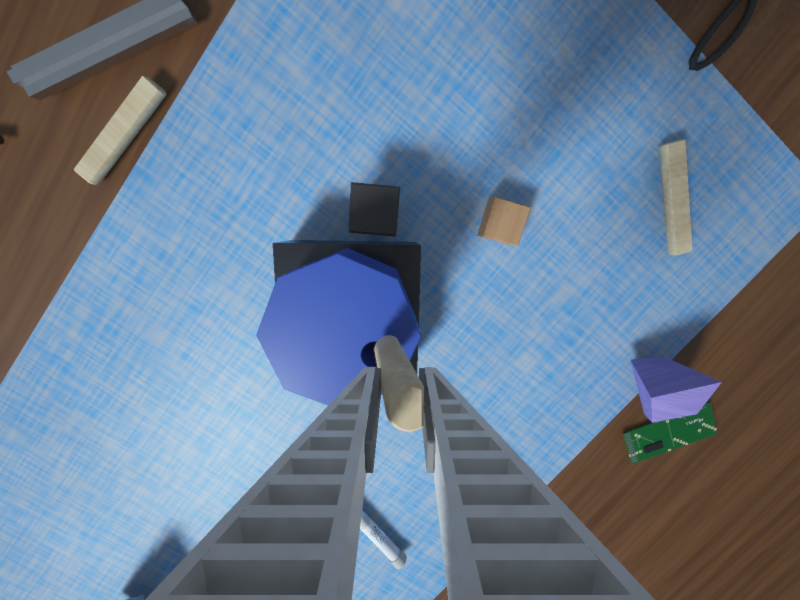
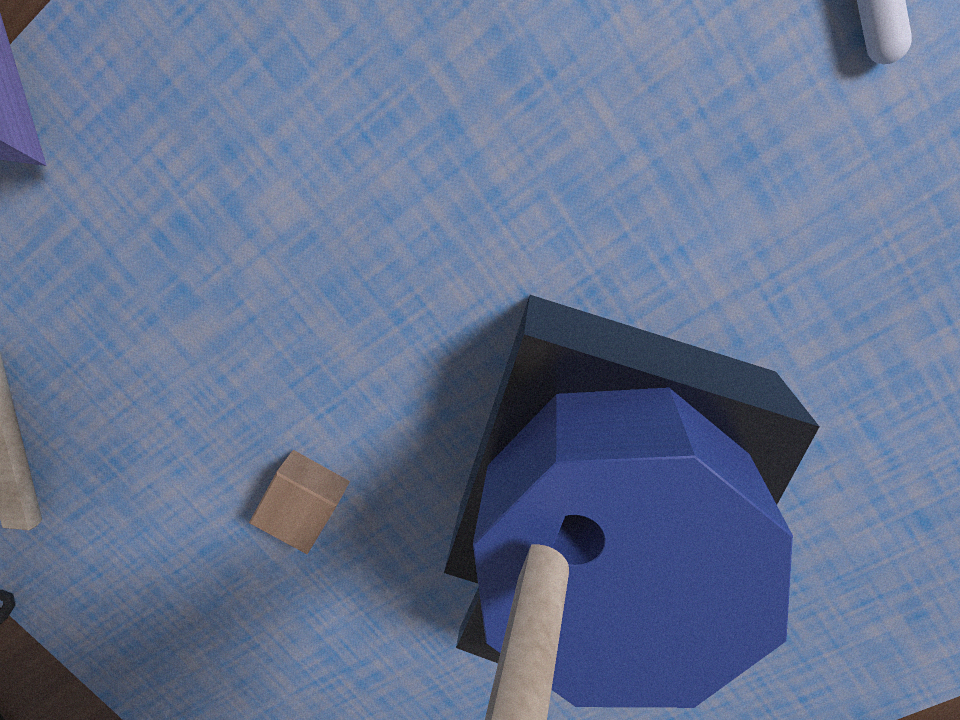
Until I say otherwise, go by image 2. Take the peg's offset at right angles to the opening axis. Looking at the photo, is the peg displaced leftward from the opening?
Yes

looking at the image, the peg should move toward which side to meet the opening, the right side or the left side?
the right side

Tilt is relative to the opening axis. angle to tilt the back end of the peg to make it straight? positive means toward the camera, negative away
+6°

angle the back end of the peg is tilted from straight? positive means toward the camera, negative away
-6°

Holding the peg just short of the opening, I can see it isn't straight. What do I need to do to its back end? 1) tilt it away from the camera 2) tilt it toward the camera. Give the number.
2

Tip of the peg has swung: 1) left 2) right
2

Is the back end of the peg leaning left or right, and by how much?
Left, 7°

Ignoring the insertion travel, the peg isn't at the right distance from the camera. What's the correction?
Bring it closer to the camera.

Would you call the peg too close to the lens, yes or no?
No
